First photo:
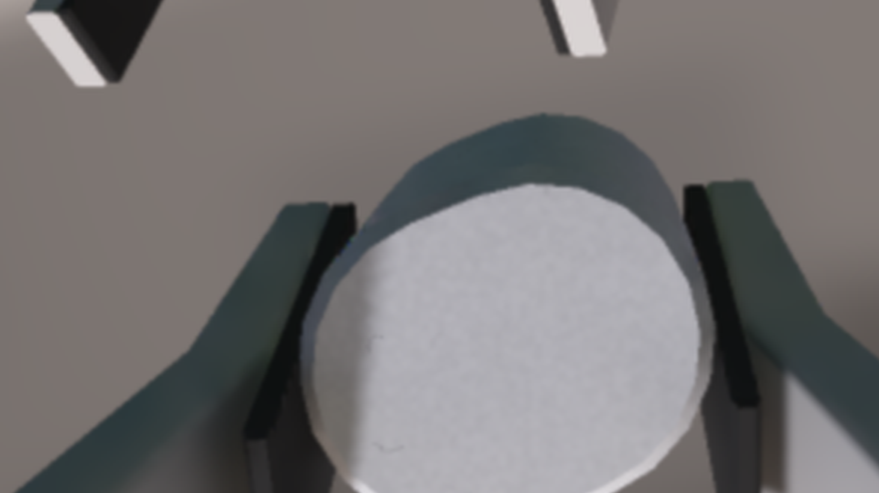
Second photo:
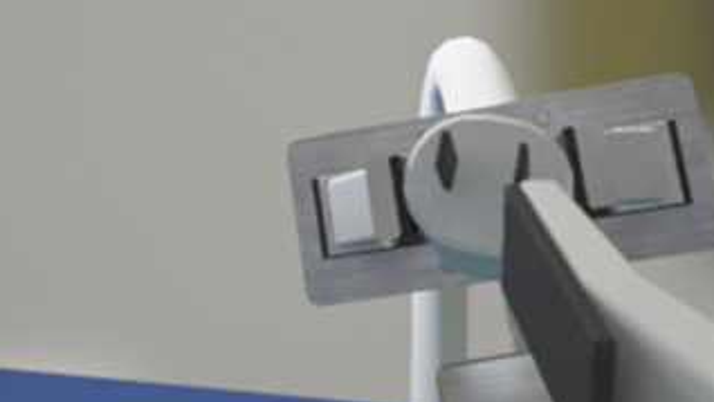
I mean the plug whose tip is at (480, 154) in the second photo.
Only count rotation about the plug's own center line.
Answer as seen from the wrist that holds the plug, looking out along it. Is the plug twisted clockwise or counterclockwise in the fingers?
counterclockwise
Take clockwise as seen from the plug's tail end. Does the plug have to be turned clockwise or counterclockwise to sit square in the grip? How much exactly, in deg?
clockwise, 19°
